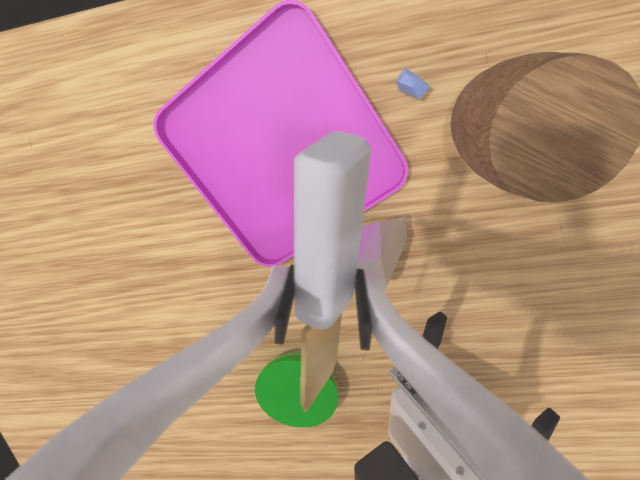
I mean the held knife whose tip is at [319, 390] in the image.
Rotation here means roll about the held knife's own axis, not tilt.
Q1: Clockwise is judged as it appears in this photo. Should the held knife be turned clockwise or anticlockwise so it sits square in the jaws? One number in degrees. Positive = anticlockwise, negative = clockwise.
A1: 28
